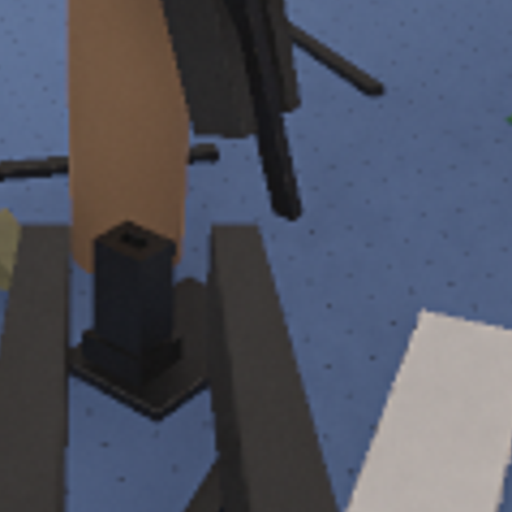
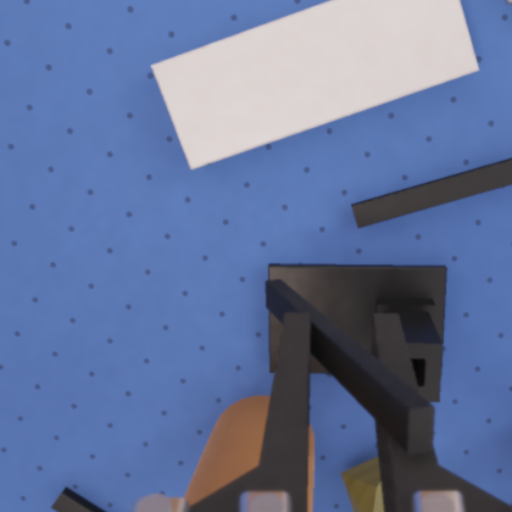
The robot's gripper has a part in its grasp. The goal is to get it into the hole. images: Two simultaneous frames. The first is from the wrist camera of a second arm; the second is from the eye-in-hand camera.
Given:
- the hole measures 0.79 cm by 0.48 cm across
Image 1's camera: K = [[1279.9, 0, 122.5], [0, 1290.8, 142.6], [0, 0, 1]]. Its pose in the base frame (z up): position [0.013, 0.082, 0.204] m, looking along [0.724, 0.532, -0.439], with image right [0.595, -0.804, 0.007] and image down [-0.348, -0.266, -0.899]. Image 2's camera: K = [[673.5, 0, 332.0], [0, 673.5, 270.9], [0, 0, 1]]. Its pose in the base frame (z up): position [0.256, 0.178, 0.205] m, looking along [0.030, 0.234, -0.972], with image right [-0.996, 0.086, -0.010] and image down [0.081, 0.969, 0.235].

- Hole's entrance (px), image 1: (133, 240)
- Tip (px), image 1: (288, 212)
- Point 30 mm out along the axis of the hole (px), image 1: (135, 132)
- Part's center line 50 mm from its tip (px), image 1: (255, 66)
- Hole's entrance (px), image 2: (415, 373)
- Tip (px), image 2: (273, 293)
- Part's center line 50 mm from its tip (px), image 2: (347, 362)
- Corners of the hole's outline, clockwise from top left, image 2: (406, 358), (425, 359), (424, 387), (405, 386)
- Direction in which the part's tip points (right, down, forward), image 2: [-0.35, -0.23, 0.91]
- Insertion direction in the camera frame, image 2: [0.01, -0.24, 0.97]
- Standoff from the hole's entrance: 1 mm
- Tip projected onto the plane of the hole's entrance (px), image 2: (273, 292)
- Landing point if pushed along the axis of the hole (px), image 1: (287, 215)
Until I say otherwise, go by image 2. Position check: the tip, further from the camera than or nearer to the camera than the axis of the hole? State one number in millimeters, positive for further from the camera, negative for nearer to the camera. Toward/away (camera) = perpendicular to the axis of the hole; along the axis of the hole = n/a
-23
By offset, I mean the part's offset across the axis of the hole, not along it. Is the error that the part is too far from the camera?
No
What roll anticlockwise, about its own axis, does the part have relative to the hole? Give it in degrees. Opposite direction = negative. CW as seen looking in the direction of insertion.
0
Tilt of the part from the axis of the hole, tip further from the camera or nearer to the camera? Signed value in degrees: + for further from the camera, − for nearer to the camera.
-1
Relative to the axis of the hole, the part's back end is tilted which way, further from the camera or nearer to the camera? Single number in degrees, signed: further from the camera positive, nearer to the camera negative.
1
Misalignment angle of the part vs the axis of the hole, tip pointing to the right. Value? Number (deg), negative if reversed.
-21
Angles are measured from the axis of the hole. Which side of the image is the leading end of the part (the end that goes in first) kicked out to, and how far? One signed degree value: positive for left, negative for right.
21°
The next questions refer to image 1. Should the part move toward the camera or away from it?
toward
